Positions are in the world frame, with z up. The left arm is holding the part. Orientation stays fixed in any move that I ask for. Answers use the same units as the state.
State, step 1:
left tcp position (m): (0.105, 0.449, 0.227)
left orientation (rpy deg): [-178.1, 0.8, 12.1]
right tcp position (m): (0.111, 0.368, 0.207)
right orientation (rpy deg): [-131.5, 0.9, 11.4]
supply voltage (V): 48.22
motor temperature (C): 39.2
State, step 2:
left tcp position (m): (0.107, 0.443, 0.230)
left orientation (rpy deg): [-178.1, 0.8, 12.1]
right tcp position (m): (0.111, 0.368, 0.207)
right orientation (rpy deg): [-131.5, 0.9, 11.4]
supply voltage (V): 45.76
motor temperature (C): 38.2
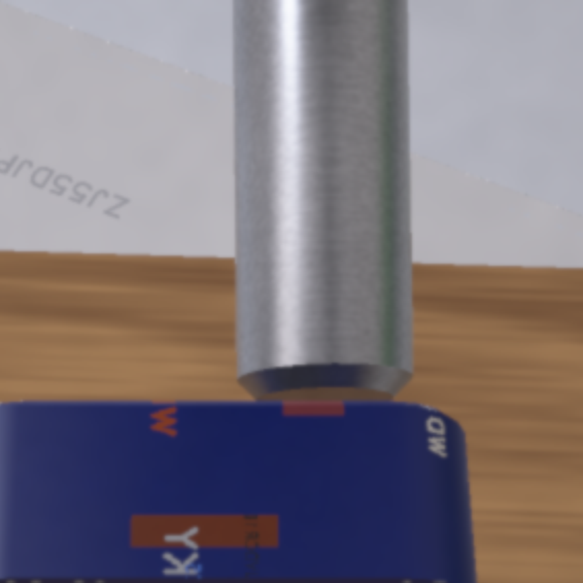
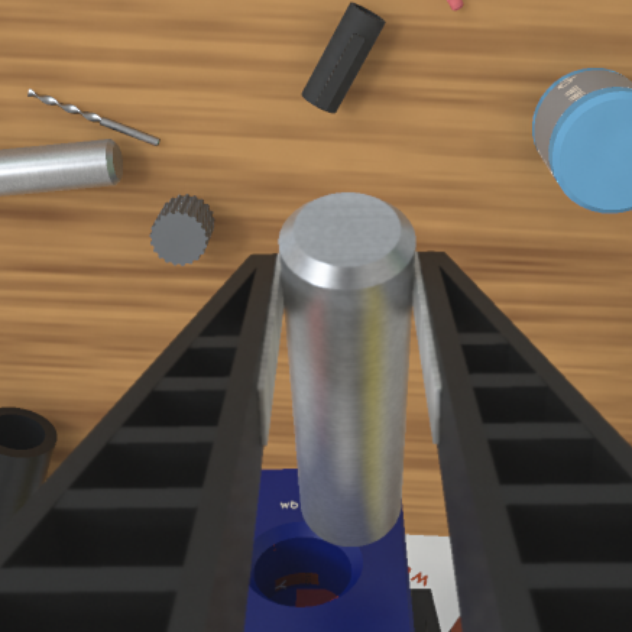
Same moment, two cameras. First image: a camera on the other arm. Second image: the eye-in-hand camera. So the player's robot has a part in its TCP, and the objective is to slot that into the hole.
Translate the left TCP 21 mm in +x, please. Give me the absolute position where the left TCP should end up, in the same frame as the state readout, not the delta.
(0.128, 0.443, 0.230)

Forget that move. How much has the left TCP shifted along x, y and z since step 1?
(0.002, -0.006, 0.003)
